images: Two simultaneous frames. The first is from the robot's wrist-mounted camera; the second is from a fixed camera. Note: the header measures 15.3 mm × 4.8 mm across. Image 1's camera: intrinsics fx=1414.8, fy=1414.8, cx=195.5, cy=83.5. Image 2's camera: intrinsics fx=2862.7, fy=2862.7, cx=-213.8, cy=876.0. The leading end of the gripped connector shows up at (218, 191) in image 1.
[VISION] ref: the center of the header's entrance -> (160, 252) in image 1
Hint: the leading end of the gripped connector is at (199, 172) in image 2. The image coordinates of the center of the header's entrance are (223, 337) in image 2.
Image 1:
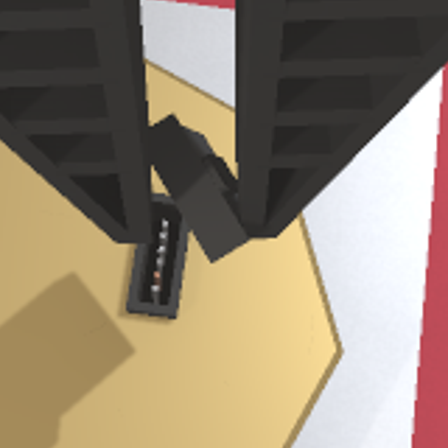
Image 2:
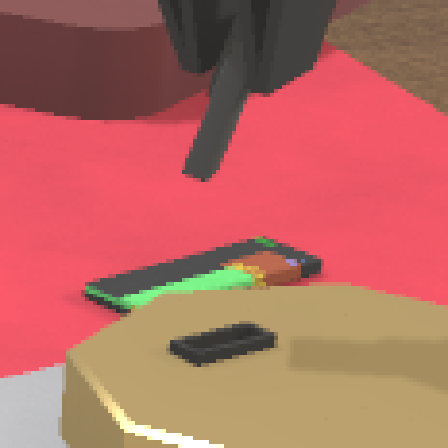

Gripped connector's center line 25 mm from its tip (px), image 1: (193, 188)
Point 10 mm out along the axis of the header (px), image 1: (159, 234)
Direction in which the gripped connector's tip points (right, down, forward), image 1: [0.12, 0.09, 0.99]
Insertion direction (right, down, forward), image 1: [-0.01, 0.36, 0.93]
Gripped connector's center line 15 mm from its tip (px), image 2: (233, 86)
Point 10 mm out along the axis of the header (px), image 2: (229, 281)
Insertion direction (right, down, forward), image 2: [-0.02, 0.85, 0.52]
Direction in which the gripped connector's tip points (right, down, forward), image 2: [-0.31, 0.85, 0.42]
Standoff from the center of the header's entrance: 27.2 mm
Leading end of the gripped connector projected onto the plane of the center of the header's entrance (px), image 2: (184, 326)
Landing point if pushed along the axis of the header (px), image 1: (213, 244)
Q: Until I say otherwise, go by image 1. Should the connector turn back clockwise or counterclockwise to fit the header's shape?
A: clockwise
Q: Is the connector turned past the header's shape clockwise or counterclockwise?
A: counterclockwise
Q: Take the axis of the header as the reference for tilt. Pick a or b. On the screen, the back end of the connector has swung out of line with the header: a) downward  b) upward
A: a
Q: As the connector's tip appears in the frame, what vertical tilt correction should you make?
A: Tip tilted down
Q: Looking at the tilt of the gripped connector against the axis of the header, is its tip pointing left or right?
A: Right
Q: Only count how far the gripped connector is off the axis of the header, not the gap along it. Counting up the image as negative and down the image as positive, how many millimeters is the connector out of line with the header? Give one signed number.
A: -1.2 mm
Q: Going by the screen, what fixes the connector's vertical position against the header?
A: Bring it lower
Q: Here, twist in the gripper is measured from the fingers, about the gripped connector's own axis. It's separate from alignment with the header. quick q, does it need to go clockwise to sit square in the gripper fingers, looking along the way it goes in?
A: yes
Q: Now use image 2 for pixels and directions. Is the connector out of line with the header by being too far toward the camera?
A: No
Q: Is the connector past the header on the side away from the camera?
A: Yes
